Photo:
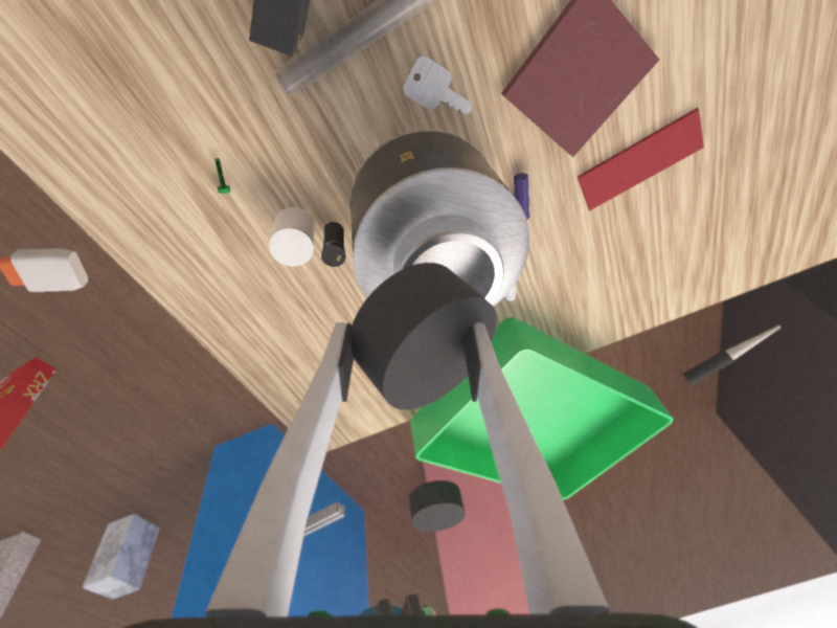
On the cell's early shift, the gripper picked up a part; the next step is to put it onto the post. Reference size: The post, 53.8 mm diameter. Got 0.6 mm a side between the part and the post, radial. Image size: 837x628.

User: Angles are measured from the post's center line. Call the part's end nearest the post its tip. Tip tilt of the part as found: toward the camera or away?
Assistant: As found, the tip is tilted 13° toward the camera.

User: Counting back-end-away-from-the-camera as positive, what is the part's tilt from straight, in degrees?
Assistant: 13 degrees

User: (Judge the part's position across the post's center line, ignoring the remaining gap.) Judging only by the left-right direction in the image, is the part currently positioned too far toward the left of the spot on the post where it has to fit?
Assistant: Yes

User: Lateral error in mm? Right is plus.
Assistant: -25.1 mm

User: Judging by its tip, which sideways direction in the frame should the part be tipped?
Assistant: Right
